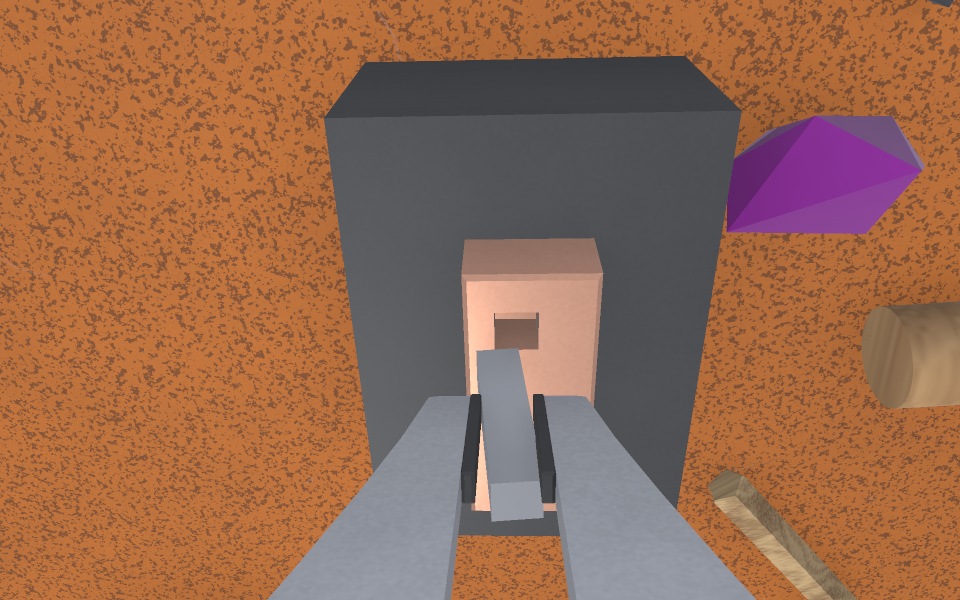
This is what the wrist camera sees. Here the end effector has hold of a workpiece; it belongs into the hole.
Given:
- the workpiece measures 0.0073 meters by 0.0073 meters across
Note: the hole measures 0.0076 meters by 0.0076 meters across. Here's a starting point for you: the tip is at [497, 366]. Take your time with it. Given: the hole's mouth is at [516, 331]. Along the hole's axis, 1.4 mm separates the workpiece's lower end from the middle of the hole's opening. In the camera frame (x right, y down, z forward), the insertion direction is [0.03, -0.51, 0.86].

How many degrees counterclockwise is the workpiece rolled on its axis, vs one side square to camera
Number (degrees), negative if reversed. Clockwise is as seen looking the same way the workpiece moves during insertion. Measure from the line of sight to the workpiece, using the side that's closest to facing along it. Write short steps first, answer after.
Across its tip, its midline runs from [476, 367] to [518, 365]
Square to the camera, that would run from [476, 369] to [518, 363]
So it's rolled about 6° clockwise
So: -6
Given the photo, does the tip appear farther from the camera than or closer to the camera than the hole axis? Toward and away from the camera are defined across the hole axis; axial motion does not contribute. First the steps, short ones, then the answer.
Tip at [497, 366], hole at [516, 331]
Gap along the axis ≈ 1.4 mm
Pushed straight in, it lands at [497, 361]
Its miss has a component of 29.9 px farther from the camera
Scale that way ≈ 4.73 px/mm
Offset = 29.9 / 4.73 = 6.3 mm
So: farther
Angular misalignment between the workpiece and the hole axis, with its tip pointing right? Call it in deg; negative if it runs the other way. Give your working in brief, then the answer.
Tip at [497, 366]
30 mm back along its center line: [516, 494]
If it were straight, that would be at [496, 493]
The difference has a component of 19.8 px right
At about 7.18 px/mm, that's 19.8 / 7.18 = 2.8 mm
Its rear end leans asin(2.8 / 30) = 5° that way, so its tip points left
So: -5
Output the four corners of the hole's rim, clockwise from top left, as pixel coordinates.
[493, 312], [539, 312], [538, 349], [494, 349]
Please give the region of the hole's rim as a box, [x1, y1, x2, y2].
[493, 312, 539, 349]
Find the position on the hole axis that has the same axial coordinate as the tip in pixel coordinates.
[516, 336]
